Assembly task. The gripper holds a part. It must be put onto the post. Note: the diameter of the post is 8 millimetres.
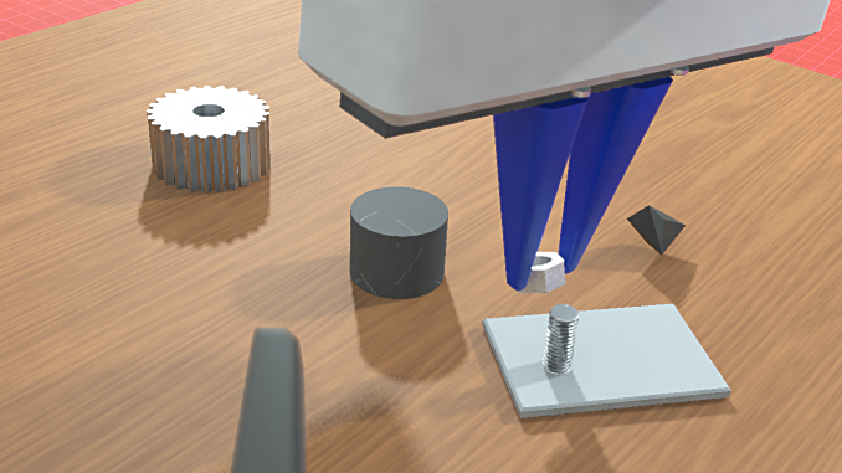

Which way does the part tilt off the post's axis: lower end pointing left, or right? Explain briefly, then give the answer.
Lower end at (538, 284)
10 mm back along its center line: (535, 249)
If it were straight, that would be at (542, 253)
The difference has a component of 8.3 px left
At about 3.78 px/mm, that's 8.3 / 3.78 = 2.2 mm
Its top leans asin(2.2 / 10) = 13° that way, so its lower end points right
Final answer: right
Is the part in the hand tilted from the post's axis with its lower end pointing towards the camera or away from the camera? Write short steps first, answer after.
If it were straight, the part would be seen about 57° from end-on
It's seen about 69° from end-on
Its top leans 69 - 57 = 12° away from the camera, so its lower end points towards the camera
Final answer: towards
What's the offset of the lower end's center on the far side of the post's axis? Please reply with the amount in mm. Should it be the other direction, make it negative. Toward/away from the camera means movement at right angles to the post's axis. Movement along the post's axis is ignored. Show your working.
Lower end at (538, 284), post at (564, 312)
Gap along the axis ≈ 3.7 mm
Pushed straight on, it lands at (537, 295)
Its miss has a component of 12.4 px away from the camera
Scale that way ≈ 2.11 px/mm
Offset = 12.4 / 2.11 = 5.9 mm
Final answer: 5.9
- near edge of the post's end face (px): (563, 320)
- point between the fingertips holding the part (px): (541, 278)
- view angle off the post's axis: 55 degrees
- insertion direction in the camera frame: [-0.06, 0.84, 0.54]
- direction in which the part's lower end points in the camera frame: [0.13, 0.94, 0.33]
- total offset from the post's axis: 9.8 mm
